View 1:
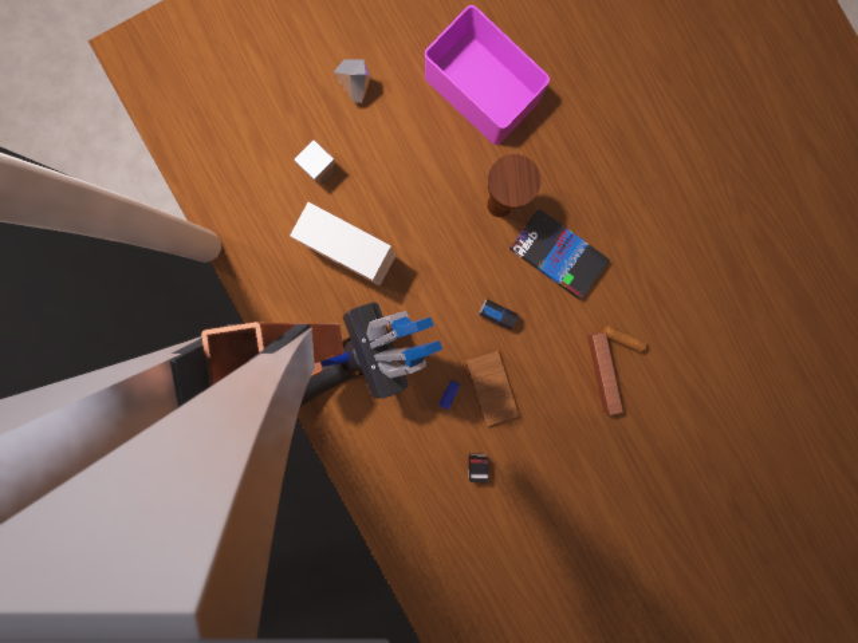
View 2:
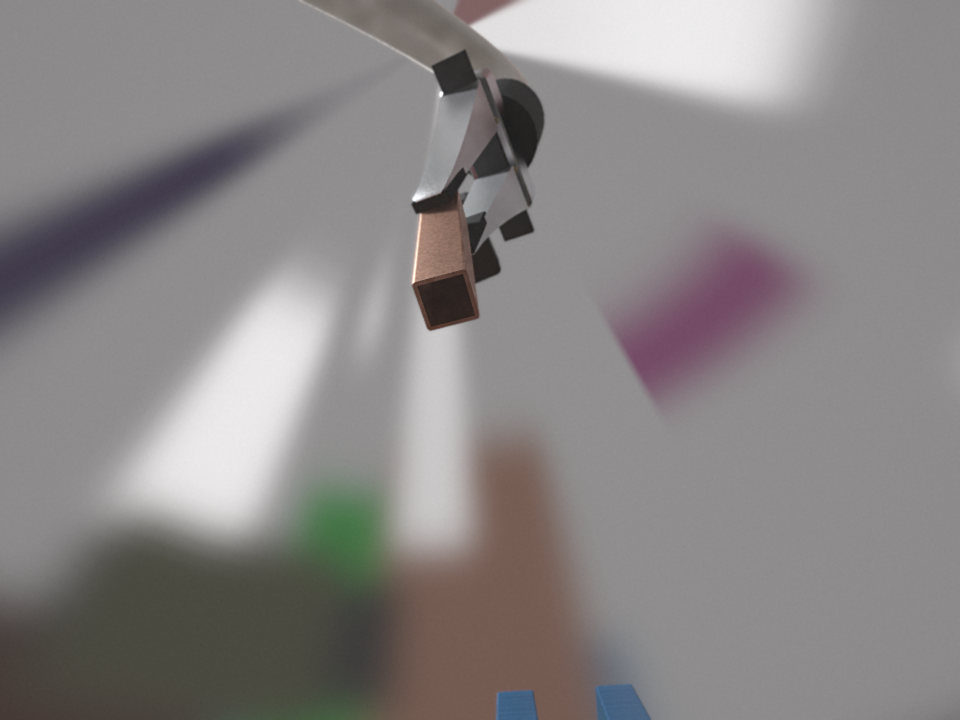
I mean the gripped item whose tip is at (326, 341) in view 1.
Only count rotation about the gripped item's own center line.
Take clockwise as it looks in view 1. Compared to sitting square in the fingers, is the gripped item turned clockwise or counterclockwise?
counterclockwise
